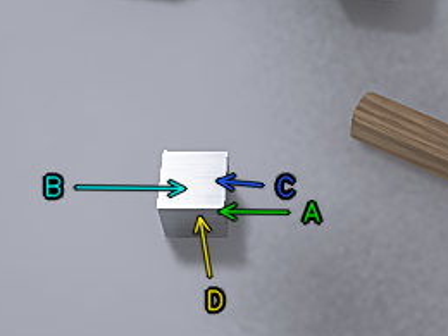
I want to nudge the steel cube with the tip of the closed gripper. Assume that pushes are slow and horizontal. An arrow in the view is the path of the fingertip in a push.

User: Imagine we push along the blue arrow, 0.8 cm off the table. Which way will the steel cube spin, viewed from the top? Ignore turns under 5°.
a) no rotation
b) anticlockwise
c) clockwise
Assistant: b
